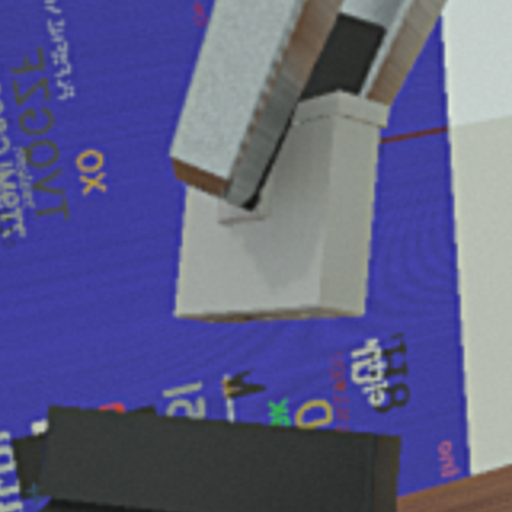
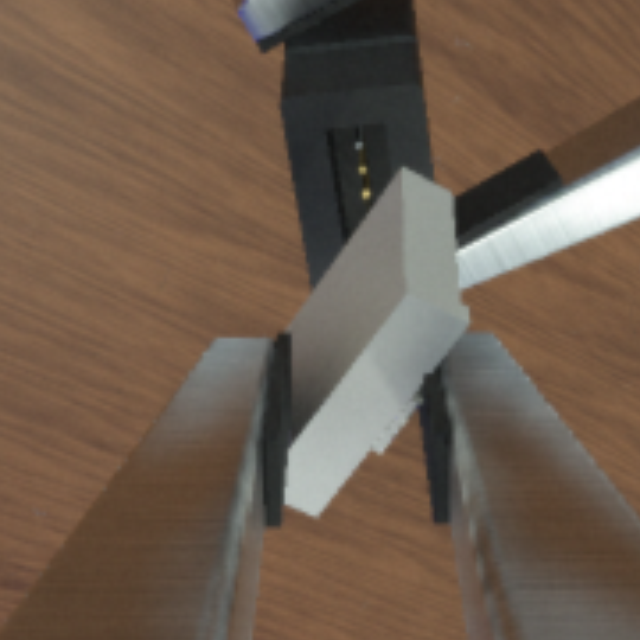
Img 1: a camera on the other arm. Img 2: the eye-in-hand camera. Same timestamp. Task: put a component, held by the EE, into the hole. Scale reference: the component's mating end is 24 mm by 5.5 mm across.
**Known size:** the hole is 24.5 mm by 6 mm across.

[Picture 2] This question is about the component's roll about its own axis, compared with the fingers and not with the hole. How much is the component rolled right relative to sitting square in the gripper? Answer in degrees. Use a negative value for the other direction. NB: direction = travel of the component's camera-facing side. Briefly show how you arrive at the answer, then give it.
Across its leading end, its midline runs from (338, 254) to (386, 277)
Square in the fingers, that would run from (334, 266) to (390, 266)
So it's rolled about 31° right
Final answer: 31
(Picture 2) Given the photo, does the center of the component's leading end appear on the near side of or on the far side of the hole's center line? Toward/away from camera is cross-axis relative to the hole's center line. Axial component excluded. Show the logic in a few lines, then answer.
Picture 2: leading end at (362, 266), hole at (369, 225)
Picture 1: leading end at (262, 317), hole at (226, 420)
Let g be the gap along the axis, d the offset away from picture 2's camera, and s the offset to the right in picture 2
s ≈ -0.8 mm
In picture 2 it looks 3.9 mm out along the axis: 0.58 g + 0.82 d = 3.9
In picture 1 it looks 10.5 mm out along the axis: 1.0 g = 10.5
Solving: g = 10.5 mm, d = -2.7 mm
Final answer: Near side
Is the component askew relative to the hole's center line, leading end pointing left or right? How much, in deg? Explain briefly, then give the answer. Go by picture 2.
Leading end at (362, 266)
10 mm back along its center line: (361, 333)
If it were straight, that would be at (363, 333)
The difference has a component of 2.6 px left
At about 11.0 px/mm, that's 2.6 / 11.0 = 0.2 mm
Its tail end leans asin(0.2 / 10) = 1° that way, so its leading end points right
Final answer: Right, 1 deg
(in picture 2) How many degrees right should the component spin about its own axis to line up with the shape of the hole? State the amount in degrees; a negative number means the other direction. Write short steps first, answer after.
Across its leading end, its midline runs from (338, 254) to (386, 277)
Matched to the hole, that would run from (334, 268) to (390, 263)
So it's rolled about 37° right
Final answer: -37
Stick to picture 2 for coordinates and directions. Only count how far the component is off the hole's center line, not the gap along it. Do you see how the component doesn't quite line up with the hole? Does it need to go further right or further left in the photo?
It needs to go further right.
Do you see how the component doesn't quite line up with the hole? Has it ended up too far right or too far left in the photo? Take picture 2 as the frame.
It's ended up too far left.
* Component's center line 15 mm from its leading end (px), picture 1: (276, 169)
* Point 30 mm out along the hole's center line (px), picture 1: (252, 122)
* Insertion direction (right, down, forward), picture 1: [-0.09, 0.99, -0.07]
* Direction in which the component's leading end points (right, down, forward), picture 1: [-0.09, 0.99, -0.10]
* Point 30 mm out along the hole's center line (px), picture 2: (374, 430)
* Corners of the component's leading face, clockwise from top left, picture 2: (401, 164), (451, 190), (326, 359), (278, 337)
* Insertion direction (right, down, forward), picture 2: [-0.01, -0.46, 0.89]
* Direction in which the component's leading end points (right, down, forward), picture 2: [0.02, -0.47, 0.88]
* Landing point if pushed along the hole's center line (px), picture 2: (361, 204)
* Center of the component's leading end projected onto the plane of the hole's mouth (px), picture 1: (253, 422)
